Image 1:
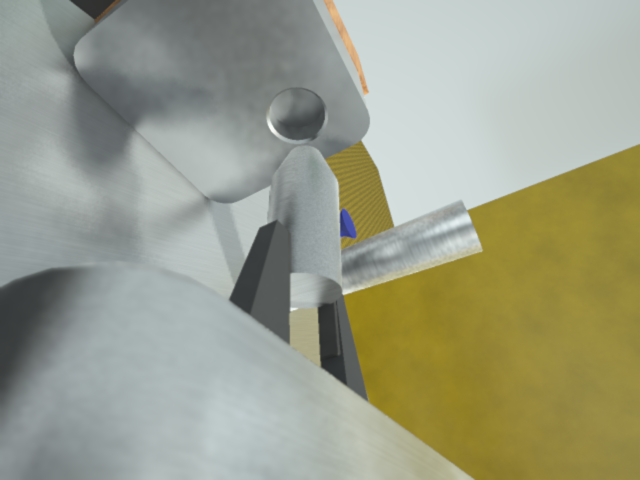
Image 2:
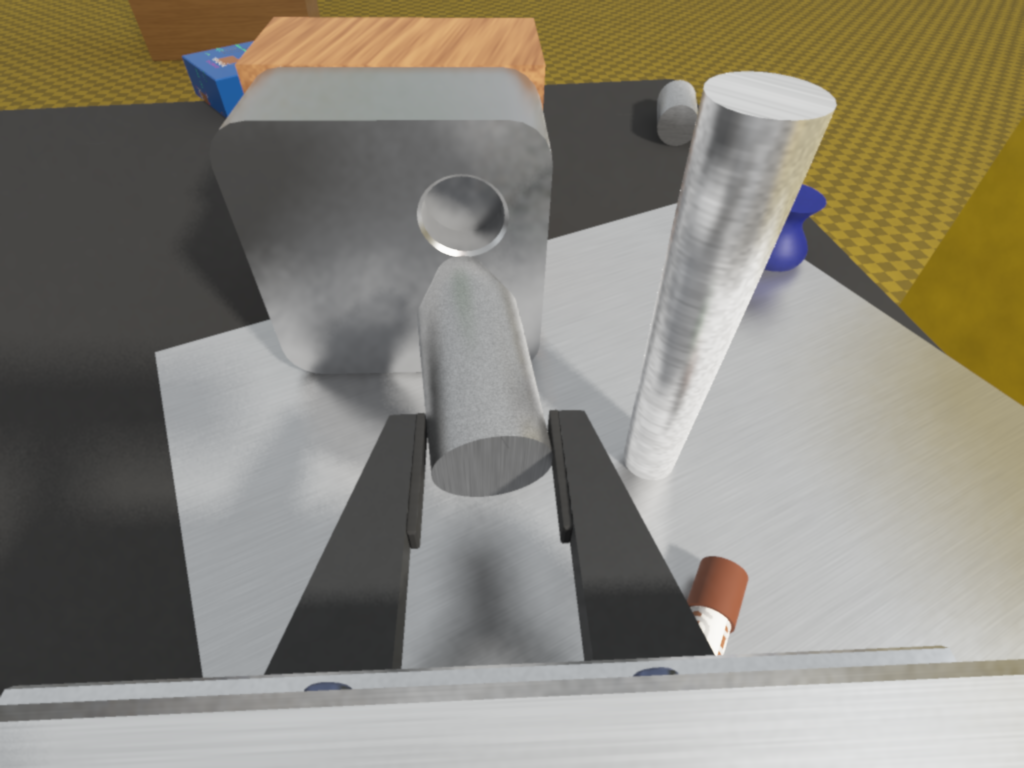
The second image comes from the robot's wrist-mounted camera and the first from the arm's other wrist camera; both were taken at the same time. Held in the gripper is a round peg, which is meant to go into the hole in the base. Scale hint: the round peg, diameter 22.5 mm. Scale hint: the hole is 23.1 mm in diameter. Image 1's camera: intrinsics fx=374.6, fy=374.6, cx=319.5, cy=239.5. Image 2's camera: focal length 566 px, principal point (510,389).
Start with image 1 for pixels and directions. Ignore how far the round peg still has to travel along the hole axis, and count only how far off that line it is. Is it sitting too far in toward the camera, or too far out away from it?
Too far in toward the camera
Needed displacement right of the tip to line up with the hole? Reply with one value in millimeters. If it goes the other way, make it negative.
-3
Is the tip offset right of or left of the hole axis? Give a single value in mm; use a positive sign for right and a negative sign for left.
+3
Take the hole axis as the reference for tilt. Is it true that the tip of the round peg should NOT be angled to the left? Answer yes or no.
no
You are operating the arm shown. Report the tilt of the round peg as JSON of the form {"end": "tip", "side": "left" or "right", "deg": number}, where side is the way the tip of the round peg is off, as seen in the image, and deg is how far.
{"end": "tip", "side": "right", "deg": 2.3}
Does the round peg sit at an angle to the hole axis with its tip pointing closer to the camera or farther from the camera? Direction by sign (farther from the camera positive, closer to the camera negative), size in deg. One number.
-9.3
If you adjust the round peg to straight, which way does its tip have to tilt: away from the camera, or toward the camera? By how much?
Away from the camera, 9.3 degrees
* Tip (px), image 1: (305,158)
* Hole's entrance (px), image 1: (297,117)
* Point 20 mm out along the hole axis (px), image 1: (297,144)
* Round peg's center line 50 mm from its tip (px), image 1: (301,286)
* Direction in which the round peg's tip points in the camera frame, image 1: [0.00, -0.84, 0.55]
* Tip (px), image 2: (461,275)
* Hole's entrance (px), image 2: (463,217)
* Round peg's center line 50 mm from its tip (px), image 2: (491,460)
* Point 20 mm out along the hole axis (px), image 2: (462,259)
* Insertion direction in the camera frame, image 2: [-0.05, -0.74, 0.68]
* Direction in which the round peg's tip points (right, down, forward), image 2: [-0.16, -0.80, 0.58]
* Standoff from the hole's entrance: 31 mm
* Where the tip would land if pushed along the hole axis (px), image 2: (462,207)
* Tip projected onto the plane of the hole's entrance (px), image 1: (303,113)
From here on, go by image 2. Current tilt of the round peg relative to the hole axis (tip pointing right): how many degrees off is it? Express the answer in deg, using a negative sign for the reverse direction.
-7.3
